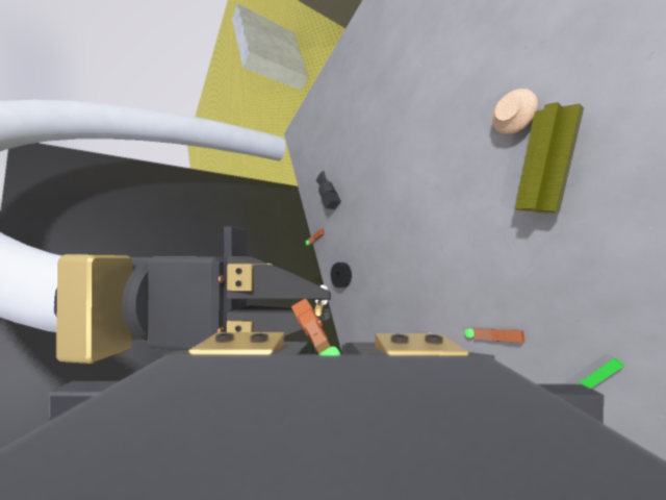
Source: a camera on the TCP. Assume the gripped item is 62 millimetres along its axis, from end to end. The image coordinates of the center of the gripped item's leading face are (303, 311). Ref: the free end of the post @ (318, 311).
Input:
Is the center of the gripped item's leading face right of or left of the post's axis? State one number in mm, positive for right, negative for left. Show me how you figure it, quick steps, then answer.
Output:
Leading end at (303, 311), post at (318, 311)
Gap along the axis ≈ 13.7 mm
Pushed straight on, it lands at (305, 307)
Its miss has a component of 12.7 px left
Scale that way ≈ 1.71 px/mm
Offset = 12.7 / 1.71 = 7.4 mm
Final answer: -7.4

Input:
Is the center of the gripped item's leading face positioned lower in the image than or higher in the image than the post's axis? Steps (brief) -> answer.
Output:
Leading end at (303, 311), post at (318, 311)
Gap along the axis ≈ 13.7 mm
Pushed straight on, it lands at (305, 307)
Its miss has a component of 3.8 px up in the image
Scale that way ≈ 1.71 px/mm
Offset = 3.8 / 1.71 = 2.2 mm
Final answer: Higher

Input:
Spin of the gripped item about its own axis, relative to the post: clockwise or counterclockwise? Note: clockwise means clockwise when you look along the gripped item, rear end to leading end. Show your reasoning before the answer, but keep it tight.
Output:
Across its leading end, its midline runs from (296, 315) to (310, 306)
Matched to the post, that would run from (295, 311) to (311, 310)
So it's rolled about 29° counterclockwise
Final answer: Counterclockwise

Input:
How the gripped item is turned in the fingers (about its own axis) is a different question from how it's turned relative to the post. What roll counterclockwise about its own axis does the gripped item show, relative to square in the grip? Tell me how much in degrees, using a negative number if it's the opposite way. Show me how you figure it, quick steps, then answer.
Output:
Across its leading end, its midline runs from (296, 315) to (310, 306)
Square in the fingers, that would run from (295, 311) to (311, 310)
So it's rolled about 27° counterclockwise
Final answer: 27

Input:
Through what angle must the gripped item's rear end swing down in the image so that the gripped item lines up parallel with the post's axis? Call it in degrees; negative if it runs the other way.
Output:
-11
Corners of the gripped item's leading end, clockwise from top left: (291, 306), (305, 298), (315, 315), (301, 323)
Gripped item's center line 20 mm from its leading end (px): (311, 325)
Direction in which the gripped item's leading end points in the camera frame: [-0.28, -0.18, 0.94]
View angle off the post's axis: 10 degrees
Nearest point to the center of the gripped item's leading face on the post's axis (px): (317, 315)
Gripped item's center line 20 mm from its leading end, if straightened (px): (299, 317)
